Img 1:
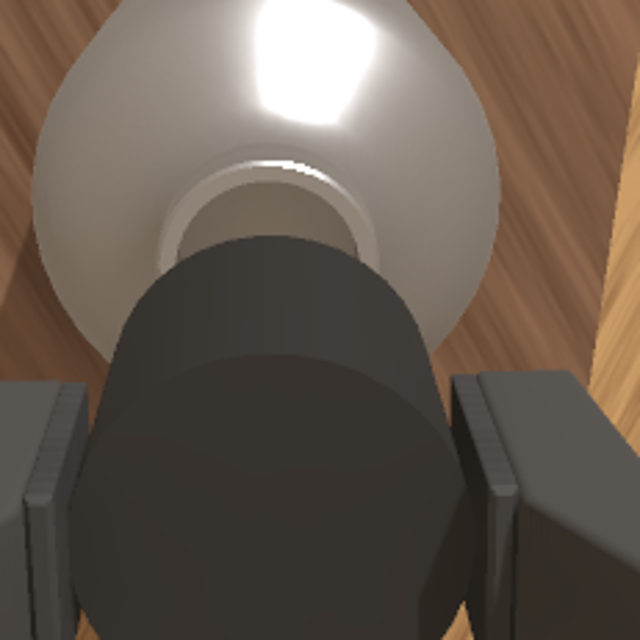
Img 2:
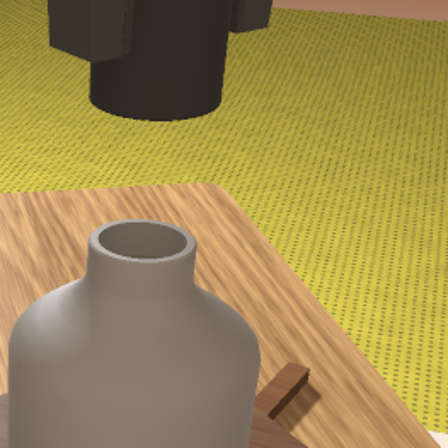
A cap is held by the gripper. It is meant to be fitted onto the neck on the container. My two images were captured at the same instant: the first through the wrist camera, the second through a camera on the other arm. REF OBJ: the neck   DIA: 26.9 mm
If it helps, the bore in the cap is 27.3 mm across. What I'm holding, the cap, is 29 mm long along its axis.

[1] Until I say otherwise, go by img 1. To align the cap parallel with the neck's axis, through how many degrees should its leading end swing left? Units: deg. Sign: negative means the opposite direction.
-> 0
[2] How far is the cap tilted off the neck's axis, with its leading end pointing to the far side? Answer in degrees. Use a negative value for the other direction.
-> 0
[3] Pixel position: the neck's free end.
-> [267, 270]
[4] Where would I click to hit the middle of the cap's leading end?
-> [270, 387]
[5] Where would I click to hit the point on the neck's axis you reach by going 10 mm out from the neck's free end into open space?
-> [268, 298]
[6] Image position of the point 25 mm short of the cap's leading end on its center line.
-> [271, 517]
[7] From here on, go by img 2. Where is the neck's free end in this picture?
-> [142, 239]
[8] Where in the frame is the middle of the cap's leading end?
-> [154, 99]
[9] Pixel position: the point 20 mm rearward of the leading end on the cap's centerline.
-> [161, 8]
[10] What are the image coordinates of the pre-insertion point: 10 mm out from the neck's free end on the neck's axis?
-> [145, 201]
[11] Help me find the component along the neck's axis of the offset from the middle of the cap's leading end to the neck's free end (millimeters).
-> 34.7 mm
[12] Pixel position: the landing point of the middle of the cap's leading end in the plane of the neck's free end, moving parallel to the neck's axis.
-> [142, 239]
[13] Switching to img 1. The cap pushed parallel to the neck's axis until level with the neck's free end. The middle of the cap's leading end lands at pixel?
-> [268, 270]
